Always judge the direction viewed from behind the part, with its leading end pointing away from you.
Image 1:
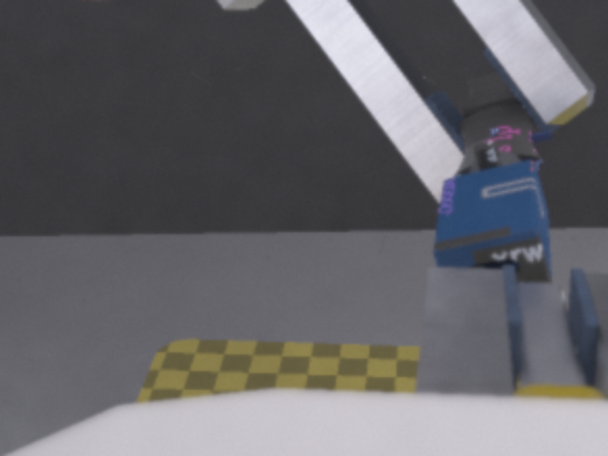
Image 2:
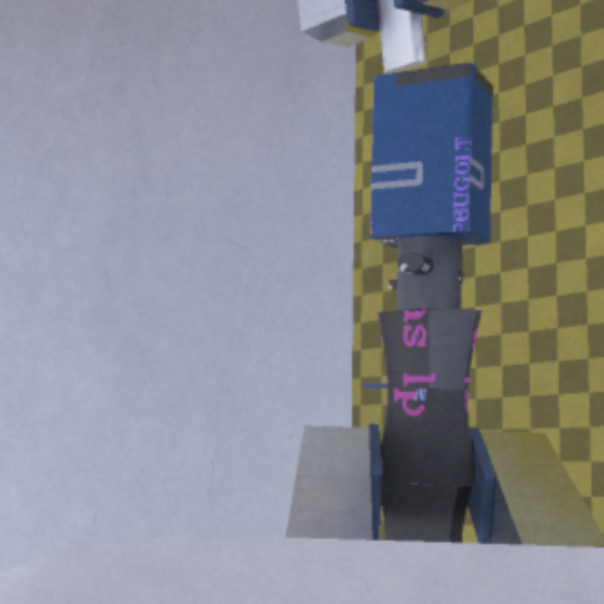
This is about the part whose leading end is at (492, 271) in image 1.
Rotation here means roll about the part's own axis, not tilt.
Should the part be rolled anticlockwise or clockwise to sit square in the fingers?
clockwise

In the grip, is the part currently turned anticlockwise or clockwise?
anticlockwise
